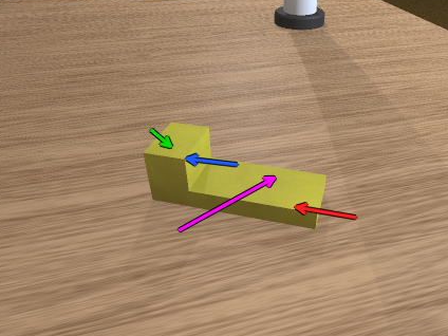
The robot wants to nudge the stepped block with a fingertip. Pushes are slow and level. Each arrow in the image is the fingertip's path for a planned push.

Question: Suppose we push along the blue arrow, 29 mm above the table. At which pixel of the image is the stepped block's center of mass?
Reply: (220, 177)

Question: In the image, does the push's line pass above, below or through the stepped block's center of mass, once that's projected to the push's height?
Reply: Through it

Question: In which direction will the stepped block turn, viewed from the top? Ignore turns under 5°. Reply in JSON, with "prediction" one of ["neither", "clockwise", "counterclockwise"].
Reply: {"prediction": "neither"}
